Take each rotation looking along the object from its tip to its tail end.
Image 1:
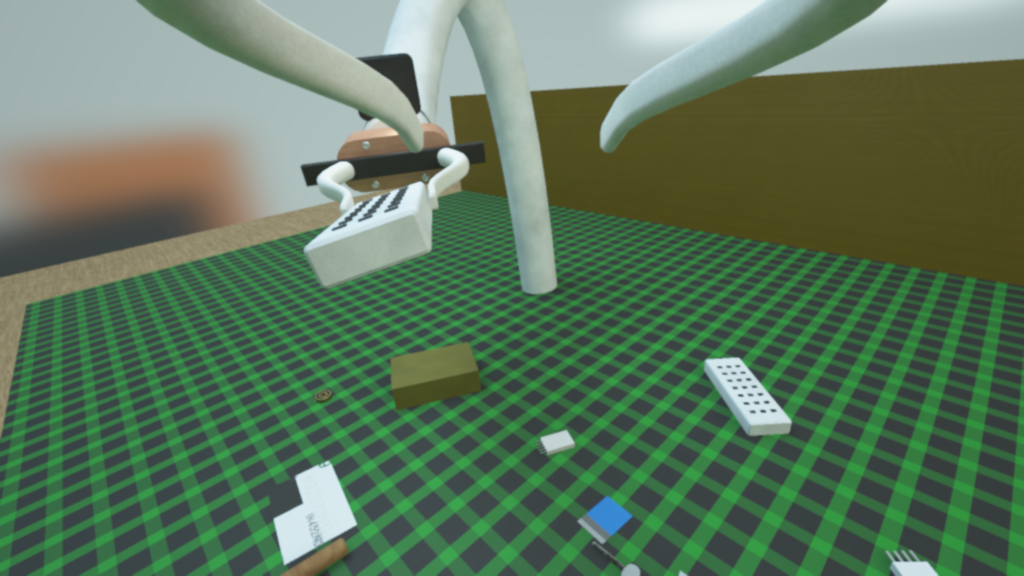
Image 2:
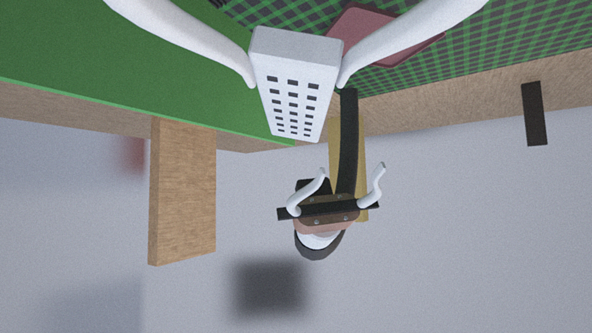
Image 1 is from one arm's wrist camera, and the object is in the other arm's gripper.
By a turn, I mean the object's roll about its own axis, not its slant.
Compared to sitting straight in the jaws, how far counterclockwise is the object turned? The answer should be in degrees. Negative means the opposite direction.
11
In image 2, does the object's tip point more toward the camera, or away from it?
Away
